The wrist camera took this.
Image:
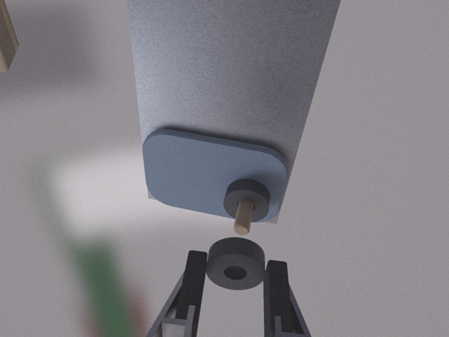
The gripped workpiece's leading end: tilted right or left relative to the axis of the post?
Left

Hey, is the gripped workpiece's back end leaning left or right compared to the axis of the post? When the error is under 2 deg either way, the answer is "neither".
Right

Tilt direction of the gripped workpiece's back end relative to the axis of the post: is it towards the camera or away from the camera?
Towards

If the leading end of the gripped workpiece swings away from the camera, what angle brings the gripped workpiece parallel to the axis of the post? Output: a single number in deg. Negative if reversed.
-3.5

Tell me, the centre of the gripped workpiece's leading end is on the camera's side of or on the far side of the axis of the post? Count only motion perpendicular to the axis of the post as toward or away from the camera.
Camera's side

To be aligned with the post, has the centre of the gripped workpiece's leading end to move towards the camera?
No

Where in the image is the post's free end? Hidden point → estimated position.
(241, 230)

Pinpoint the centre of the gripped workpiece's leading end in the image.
(236, 255)

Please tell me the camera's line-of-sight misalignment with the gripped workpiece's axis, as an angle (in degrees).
52.1

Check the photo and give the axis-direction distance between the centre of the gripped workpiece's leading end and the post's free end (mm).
14.9

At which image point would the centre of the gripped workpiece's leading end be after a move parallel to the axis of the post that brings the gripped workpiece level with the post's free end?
(243, 222)

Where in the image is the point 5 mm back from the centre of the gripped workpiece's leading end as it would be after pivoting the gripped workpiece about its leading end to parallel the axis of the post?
(234, 268)

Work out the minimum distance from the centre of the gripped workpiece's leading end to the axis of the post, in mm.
5.1
